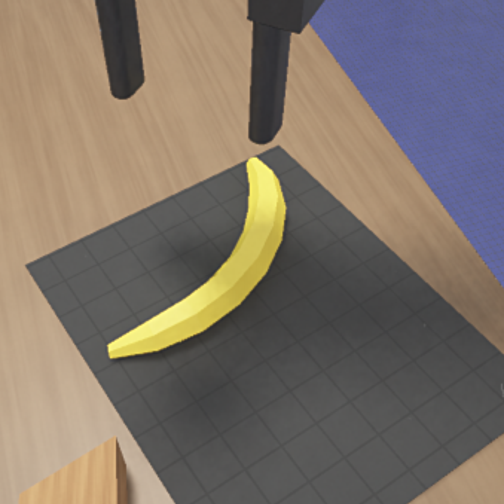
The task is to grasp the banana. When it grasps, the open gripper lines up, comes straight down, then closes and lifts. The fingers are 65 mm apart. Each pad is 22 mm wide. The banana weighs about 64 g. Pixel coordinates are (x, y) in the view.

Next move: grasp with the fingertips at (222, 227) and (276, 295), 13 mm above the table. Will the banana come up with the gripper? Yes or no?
No
